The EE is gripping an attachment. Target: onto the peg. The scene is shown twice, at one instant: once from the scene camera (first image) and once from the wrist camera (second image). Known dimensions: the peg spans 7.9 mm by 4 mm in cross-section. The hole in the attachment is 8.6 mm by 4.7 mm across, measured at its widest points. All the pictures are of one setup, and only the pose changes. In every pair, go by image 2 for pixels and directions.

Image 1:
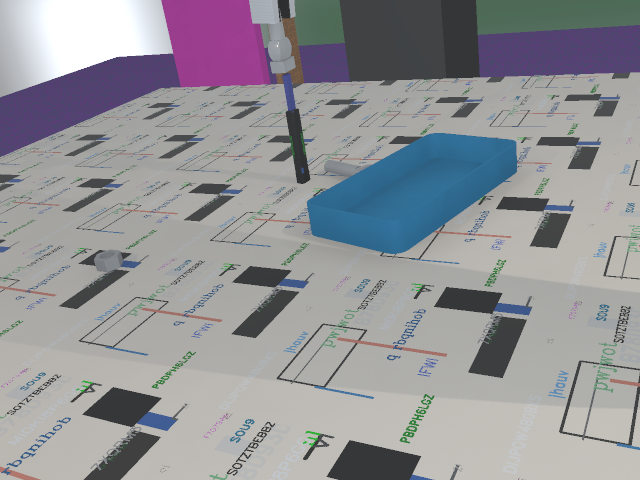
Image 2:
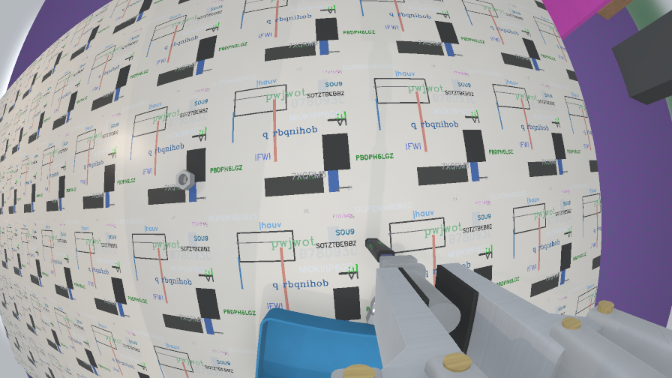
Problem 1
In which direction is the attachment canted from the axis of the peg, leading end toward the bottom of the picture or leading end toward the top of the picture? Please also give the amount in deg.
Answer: 0.0°
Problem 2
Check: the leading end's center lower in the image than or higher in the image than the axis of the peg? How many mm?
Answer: 0.6 mm higher
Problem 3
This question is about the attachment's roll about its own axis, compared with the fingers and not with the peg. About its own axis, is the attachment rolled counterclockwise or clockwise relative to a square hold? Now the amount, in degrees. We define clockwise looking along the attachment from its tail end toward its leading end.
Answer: 0.0°
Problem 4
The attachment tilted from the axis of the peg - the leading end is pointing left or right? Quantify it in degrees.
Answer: 1.8° right
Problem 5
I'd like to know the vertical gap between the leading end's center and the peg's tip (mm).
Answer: 3.7

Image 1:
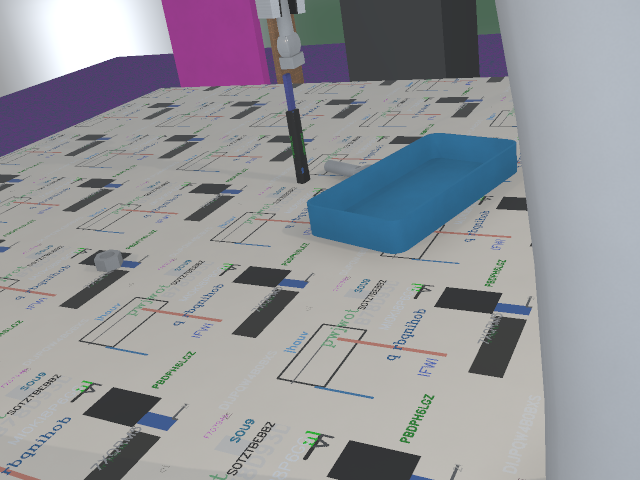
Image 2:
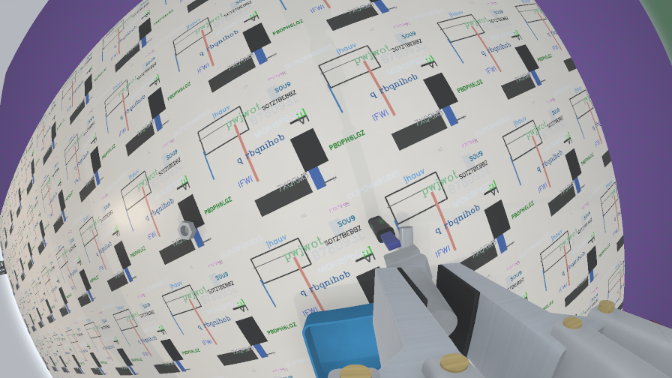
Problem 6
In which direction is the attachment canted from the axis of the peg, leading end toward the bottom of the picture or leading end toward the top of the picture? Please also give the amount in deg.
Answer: 0.5° up
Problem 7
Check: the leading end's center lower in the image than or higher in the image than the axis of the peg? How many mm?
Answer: 7.6 mm lower
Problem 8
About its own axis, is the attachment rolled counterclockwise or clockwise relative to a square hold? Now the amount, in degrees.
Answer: 19.8° counterclockwise
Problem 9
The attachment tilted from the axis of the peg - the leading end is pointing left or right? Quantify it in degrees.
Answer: 3.1° right
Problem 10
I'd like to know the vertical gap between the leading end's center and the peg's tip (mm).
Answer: 6.7

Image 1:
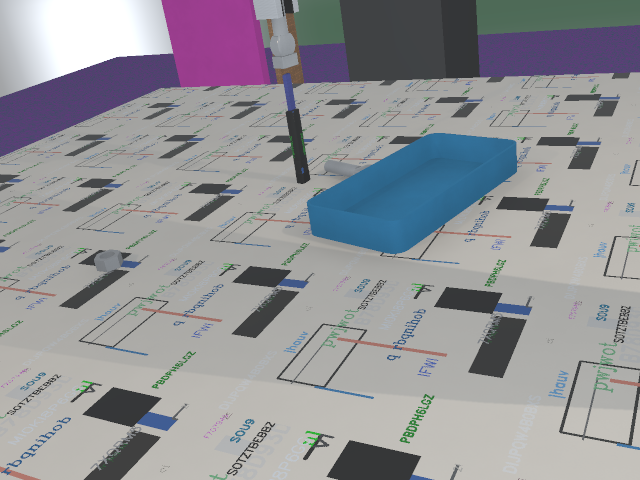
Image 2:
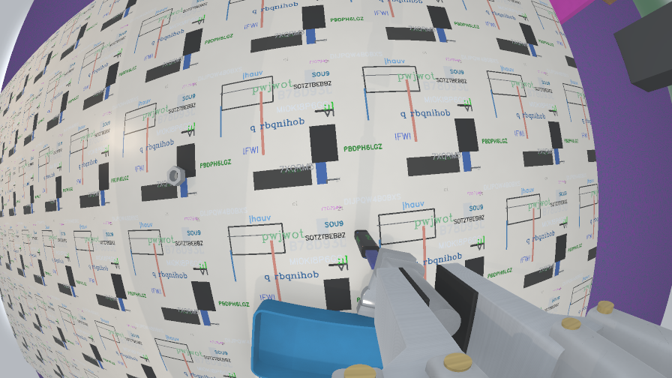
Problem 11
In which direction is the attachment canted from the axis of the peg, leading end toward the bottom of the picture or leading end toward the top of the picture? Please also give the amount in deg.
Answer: 0.0°
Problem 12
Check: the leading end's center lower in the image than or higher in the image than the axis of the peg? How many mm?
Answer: 3.6 mm higher
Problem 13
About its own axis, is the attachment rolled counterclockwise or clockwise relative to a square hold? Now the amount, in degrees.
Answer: 13.0° clockwise
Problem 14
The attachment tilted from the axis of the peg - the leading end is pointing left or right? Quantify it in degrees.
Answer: 0.5° left
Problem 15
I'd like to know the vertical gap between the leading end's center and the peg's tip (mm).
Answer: 5.4

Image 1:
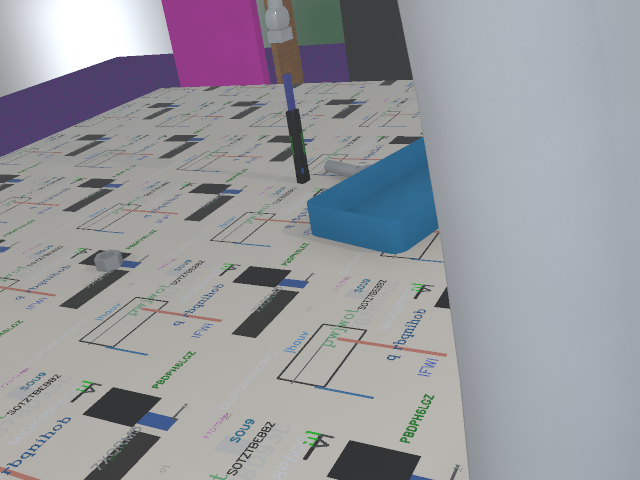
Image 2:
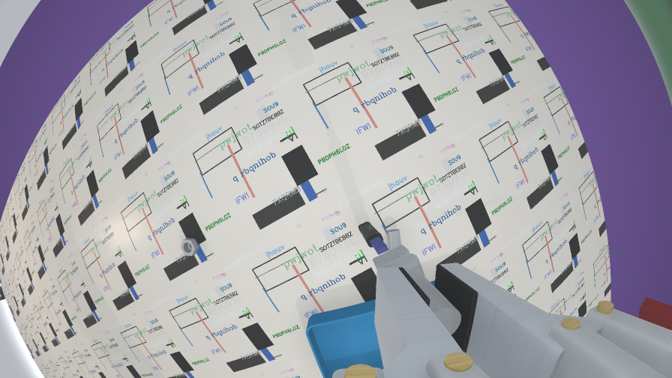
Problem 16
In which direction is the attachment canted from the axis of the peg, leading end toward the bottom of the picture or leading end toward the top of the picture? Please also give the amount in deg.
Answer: 0.0°
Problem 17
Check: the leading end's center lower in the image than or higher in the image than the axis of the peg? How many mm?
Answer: 0.2 mm lower
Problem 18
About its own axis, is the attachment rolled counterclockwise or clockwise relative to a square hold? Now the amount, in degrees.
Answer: 24.3° counterclockwise
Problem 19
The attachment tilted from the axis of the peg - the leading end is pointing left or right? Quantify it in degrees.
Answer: 0.3° left
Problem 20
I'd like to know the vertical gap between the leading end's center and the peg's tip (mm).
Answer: 29.9

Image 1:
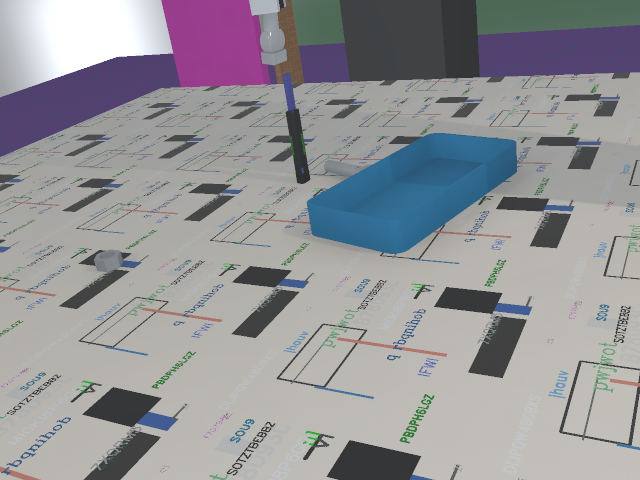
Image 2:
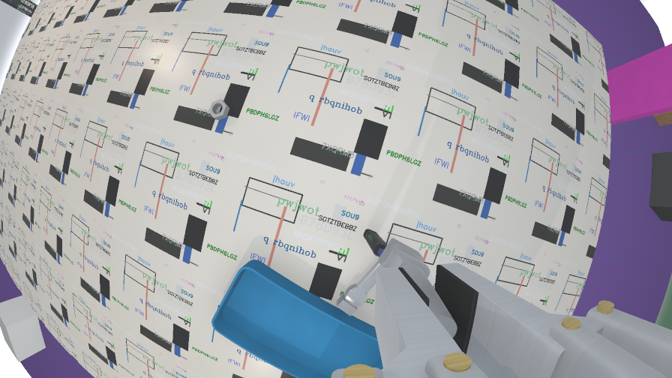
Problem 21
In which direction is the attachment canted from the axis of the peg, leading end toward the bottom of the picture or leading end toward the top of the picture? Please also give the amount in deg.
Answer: 5.1° up
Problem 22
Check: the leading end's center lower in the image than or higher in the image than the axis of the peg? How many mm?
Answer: 9.0 mm higher
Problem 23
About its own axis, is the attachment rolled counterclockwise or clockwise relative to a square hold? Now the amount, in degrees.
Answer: 29.2° clockwise
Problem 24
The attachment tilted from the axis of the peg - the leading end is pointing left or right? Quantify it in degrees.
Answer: 3.2° right
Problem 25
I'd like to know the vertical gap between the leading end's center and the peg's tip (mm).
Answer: 11.8

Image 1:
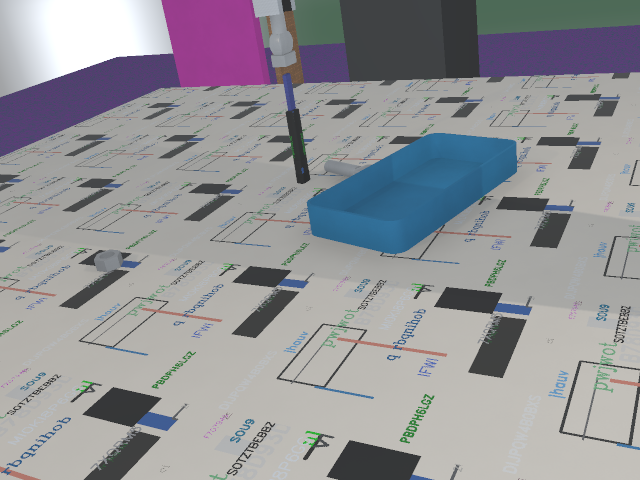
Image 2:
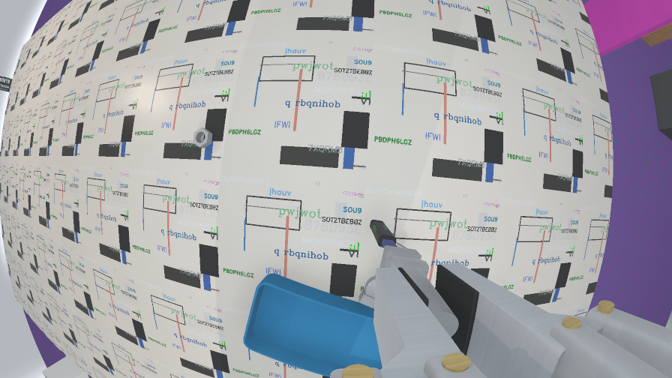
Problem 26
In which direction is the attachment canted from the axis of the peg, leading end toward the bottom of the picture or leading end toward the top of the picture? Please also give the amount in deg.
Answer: 0.1° up
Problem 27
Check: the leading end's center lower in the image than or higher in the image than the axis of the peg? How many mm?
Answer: 0.1 mm lower
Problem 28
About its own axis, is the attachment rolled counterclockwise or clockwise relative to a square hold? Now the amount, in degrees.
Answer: 9.7° clockwise
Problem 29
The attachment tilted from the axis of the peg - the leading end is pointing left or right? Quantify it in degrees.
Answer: 0.0°
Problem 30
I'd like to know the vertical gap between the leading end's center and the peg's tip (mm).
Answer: 8.4
